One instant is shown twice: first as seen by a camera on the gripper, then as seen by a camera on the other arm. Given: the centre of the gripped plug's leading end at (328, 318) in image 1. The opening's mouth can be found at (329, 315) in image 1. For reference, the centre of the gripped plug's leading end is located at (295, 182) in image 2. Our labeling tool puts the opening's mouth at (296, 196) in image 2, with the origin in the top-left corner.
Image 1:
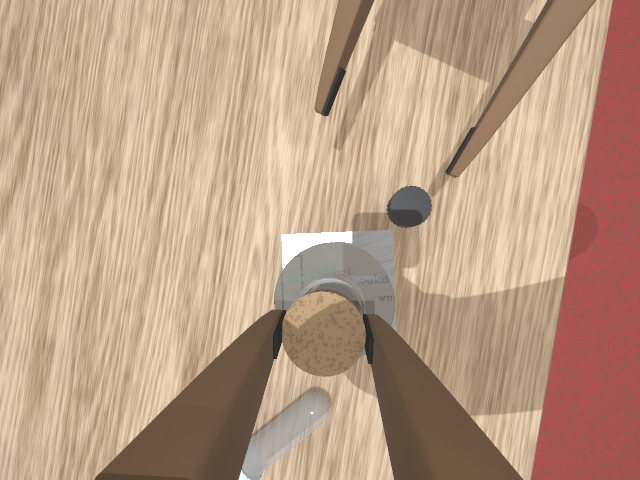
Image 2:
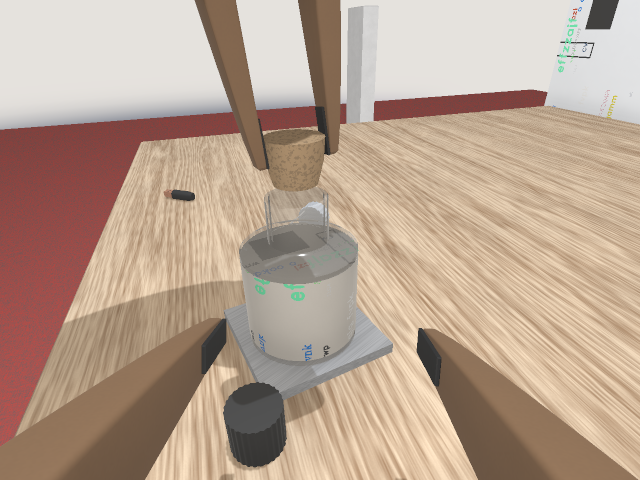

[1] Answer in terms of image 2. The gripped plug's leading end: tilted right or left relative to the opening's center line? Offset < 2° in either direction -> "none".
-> none
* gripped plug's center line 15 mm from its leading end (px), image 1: (325, 327)
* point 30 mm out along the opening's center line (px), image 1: (323, 332)
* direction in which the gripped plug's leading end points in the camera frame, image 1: [0.10, 0.00, 0.99]
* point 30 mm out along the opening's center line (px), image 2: (293, 141)
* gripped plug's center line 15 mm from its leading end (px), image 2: (294, 155)
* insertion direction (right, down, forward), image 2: [0.02, 0.87, 0.48]
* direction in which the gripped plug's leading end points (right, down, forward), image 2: [0.02, 0.87, 0.48]
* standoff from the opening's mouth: 8 mm
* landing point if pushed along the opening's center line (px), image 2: (296, 196)
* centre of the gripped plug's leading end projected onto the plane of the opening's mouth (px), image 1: (329, 315)
